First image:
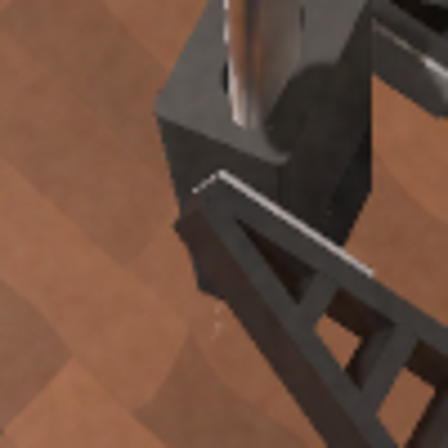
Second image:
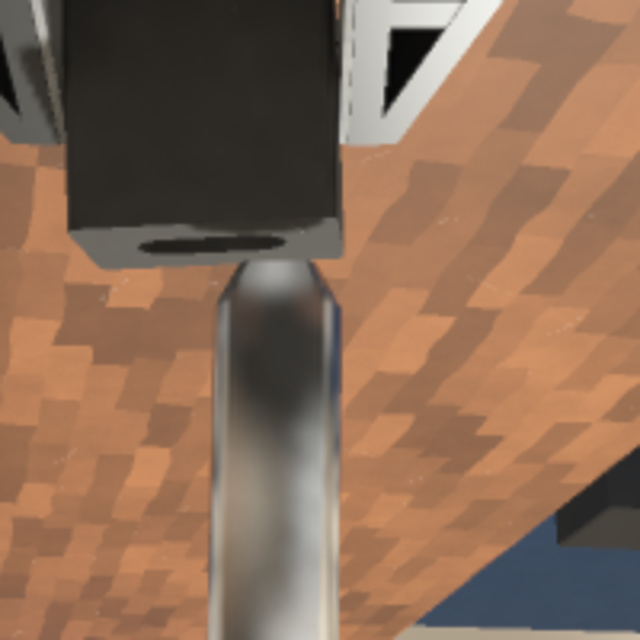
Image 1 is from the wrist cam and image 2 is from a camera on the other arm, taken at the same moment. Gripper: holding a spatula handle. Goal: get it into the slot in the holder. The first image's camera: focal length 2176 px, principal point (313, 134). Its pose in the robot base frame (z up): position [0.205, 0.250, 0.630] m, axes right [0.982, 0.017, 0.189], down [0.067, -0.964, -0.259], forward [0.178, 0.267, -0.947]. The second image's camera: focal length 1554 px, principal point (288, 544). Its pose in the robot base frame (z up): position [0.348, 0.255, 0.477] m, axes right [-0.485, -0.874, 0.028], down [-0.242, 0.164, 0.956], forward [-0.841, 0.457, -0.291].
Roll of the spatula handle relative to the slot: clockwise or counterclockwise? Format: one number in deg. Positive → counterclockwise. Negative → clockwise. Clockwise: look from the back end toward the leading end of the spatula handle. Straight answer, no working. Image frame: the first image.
-2
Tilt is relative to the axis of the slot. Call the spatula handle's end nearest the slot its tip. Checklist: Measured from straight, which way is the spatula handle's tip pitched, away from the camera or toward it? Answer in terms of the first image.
The tip is pitched 2° toward the camera.
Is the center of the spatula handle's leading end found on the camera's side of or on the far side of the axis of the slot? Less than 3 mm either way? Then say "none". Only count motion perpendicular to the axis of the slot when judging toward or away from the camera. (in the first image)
Camera's side
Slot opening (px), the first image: (263, 47)
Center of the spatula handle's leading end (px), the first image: (266, 98)
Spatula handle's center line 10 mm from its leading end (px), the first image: (265, 56)
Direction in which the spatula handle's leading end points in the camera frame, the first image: [-0.01, 0.41, 0.91]
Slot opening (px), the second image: (211, 245)
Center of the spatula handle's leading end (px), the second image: (278, 264)
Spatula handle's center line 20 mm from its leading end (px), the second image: (274, 491)
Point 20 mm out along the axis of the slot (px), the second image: (218, 466)
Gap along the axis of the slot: 0.3 cm
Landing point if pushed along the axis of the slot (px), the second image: (277, 232)
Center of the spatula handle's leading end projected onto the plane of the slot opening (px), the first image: (268, 108)
